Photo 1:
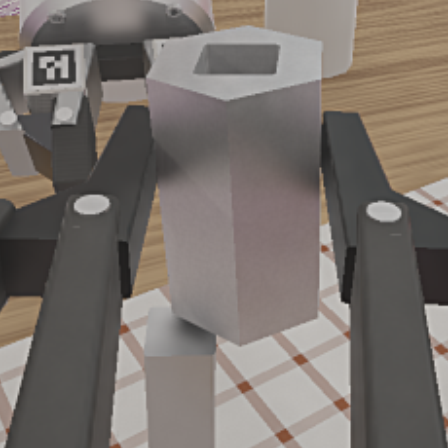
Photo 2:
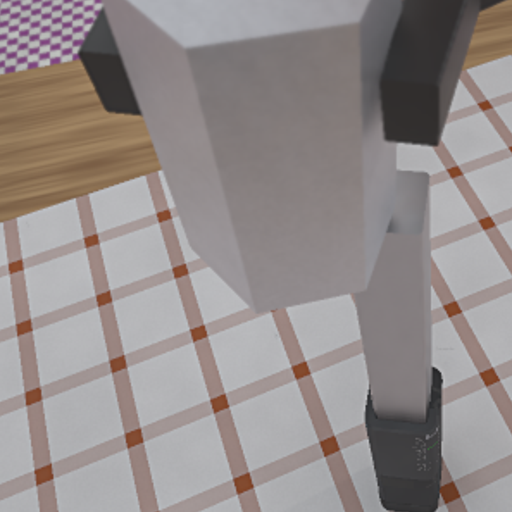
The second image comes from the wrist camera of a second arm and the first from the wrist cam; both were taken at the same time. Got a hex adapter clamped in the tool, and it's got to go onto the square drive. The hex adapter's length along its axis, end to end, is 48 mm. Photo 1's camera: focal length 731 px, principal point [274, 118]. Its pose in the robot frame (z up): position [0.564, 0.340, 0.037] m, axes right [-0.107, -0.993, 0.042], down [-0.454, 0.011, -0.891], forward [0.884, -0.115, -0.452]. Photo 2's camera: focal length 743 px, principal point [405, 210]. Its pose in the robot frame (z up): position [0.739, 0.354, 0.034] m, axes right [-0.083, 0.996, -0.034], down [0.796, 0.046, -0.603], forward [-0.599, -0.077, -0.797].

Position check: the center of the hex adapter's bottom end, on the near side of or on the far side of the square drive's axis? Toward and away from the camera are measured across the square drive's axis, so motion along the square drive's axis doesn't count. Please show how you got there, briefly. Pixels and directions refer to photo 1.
Photo 1: lower end at [249, 288], square drive at [181, 330]
Photo 2: lower end at [295, 227], square drive at [386, 199]
Let g be the gap along the axis, d the offset away from photo 1's camera, and s the offset to the right in photo 1
s ≈ 12.7 mm
In photo 1 it looks 7.0 mm out along the axis: 0.73 g + 0.68 d - 0.04 s = 7.0
In photo 2 it looks -3.0 mm out along the axis: 0.62 g - 0.77 d + 0.16 s = -3.0
Solving: g = 2.4 mm, d = 8.5 mm
So: far side

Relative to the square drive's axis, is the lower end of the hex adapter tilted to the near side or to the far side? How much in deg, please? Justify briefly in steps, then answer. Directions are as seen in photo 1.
If it were straight, the hex adapter would be seen about 50° from end-on
It's seen about 50° from end-on
Its top leans 50 - 50 = 0°
So: 0°

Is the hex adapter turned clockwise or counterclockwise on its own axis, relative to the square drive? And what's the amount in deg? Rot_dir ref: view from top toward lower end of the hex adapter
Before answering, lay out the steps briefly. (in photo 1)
Across its lower end, its midline runs from [180, 286] to [319, 290]
Matched to the square drive, that would run from [178, 292] to [318, 284]
So it's rolled about 8° clockwise
So: clockwise, 8°

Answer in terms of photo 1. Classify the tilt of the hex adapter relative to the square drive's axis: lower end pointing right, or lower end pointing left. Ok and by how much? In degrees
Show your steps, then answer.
Lower end at [249, 288]
30 mm back along its center line: [242, 154]
If it were straight, that would be at [253, 153]
The difference has a component of 10.9 px left
At about 5.72 px/mm, that's 10.9 / 5.72 = 1.9 mm
Its top leans asin(1.9 / 30) = 4° that way, so its lower end points right
So: right, 4°
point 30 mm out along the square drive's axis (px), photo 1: [178, 191]
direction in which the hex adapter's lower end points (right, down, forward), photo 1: [0.02, 0.89, 0.46]
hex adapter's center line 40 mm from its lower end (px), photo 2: [262, 13]
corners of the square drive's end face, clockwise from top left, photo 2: [353, 166], [430, 172], [422, 235], [340, 229]
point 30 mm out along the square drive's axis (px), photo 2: [374, 55]
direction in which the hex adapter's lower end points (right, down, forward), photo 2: [-0.03, 0.60, 0.80]
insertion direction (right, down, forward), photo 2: [0.03, 0.60, 0.80]
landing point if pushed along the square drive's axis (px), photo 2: [297, 236]
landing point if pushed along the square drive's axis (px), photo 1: [248, 298]
